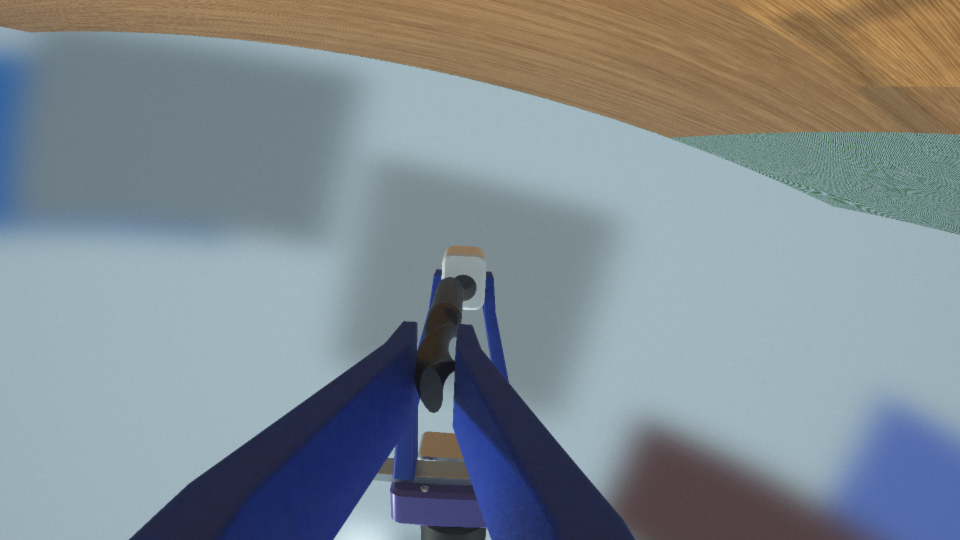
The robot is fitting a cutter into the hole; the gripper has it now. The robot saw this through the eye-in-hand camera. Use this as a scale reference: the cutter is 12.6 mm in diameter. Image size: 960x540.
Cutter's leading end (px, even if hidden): (450, 289)
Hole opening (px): (463, 287)
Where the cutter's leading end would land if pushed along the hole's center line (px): (450, 287)
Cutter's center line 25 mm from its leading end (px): (447, 303)
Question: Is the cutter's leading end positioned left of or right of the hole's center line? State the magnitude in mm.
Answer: Left, 6.1 mm
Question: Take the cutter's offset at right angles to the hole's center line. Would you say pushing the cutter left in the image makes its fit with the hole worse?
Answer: Yes
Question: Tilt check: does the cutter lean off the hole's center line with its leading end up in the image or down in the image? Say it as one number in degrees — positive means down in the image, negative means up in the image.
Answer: -1
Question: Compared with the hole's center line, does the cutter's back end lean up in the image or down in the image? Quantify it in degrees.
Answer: Down, 1 degree
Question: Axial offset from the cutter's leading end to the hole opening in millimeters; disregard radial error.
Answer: Unclear from nearly end-on: about 0 to 19 mm. A side view would help.
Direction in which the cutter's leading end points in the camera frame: [-0.02, -0.19, 0.98]
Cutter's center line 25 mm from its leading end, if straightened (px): (448, 301)
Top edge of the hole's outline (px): (463, 274)
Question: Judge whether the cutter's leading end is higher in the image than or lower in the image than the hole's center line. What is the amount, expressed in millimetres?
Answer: Higher, 0.3 mm
